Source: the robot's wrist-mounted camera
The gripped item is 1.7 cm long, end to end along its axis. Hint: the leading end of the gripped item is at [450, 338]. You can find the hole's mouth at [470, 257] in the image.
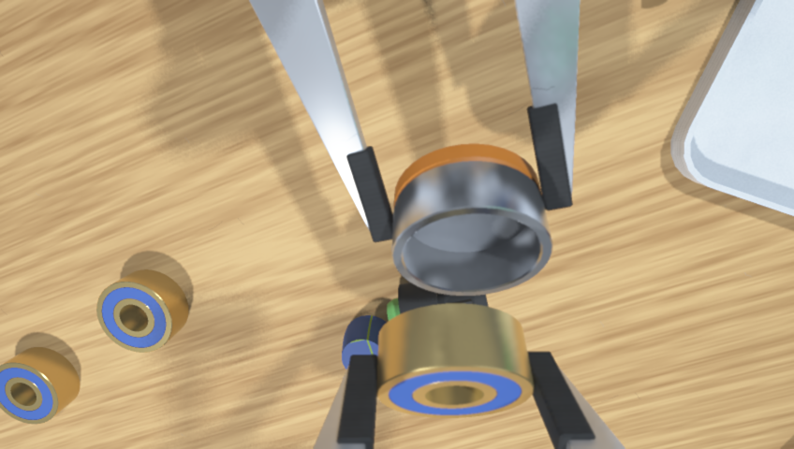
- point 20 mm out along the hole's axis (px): [475, 316]
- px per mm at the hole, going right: 3.3
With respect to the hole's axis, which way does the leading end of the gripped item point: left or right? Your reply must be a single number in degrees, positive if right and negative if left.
-1
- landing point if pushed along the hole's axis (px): [446, 270]
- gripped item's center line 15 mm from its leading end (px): [453, 390]
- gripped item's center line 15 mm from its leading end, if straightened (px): [452, 390]
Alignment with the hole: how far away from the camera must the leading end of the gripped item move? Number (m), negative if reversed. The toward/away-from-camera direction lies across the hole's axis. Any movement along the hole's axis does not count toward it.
-0.0070
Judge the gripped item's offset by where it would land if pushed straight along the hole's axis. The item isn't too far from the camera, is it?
Yes, it is.
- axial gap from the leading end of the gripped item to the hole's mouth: 0.0233 m
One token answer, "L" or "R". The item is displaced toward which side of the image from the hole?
L
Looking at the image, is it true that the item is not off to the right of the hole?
Yes
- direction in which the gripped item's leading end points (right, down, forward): [0.01, -0.78, 0.63]
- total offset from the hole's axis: 0.0105 m
